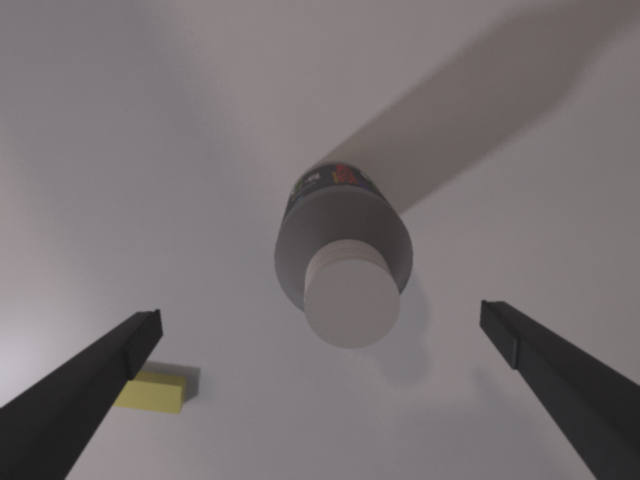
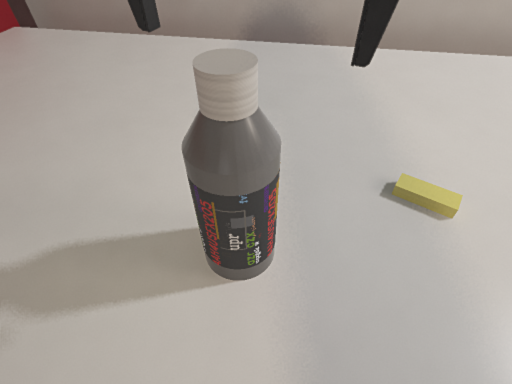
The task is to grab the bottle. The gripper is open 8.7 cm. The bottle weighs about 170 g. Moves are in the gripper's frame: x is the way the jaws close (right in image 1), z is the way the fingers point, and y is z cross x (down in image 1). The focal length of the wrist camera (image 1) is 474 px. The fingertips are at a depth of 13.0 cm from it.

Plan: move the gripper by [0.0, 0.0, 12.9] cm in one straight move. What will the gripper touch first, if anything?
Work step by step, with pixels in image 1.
Path of the gripper's tip: [321, 317] to [318, 214]
Height above the table: 14.9 cm to 1.9 cm
After 11.0 cm, the body of the gripper hits the bottle at [317, 273].
Answer: The bottle

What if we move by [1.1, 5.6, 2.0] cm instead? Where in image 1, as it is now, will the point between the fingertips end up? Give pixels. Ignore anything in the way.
[356, 440]

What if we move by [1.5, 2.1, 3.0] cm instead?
[363, 335]

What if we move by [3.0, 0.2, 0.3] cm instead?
[426, 314]

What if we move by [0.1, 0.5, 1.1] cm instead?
[323, 317]
